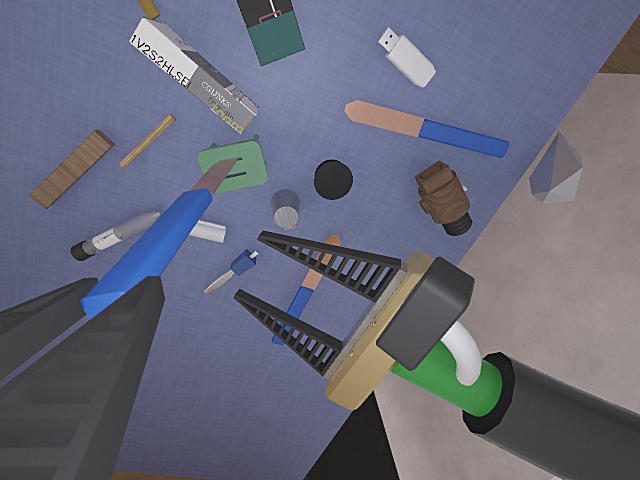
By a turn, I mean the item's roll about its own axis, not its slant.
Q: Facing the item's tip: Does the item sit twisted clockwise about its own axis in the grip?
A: yes
